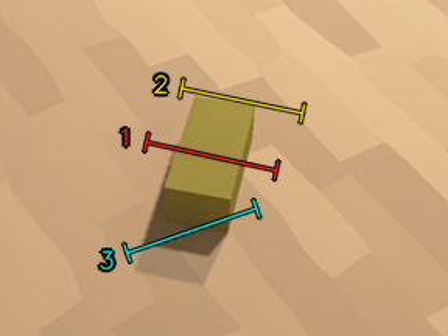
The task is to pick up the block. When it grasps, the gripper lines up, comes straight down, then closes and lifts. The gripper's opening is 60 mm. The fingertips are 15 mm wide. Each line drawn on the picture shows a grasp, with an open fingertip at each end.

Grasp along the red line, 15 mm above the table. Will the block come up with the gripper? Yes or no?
Yes
